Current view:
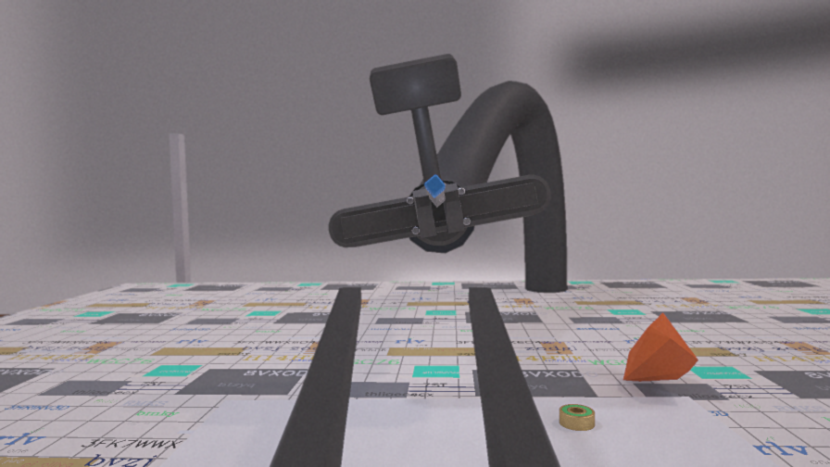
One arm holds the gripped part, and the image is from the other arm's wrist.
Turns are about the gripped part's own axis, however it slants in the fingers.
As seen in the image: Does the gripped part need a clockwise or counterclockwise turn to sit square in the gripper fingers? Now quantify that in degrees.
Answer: clockwise, 30 degrees
